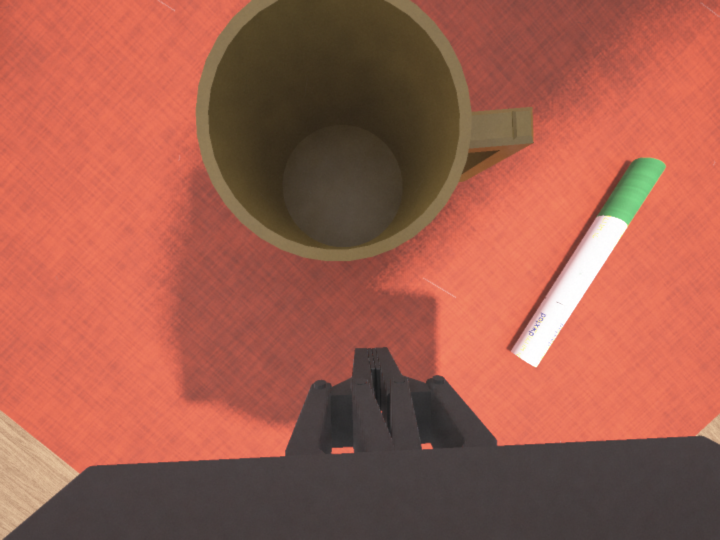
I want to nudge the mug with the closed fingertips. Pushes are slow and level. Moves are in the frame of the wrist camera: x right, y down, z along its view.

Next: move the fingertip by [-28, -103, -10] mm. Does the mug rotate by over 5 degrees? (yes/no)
yes
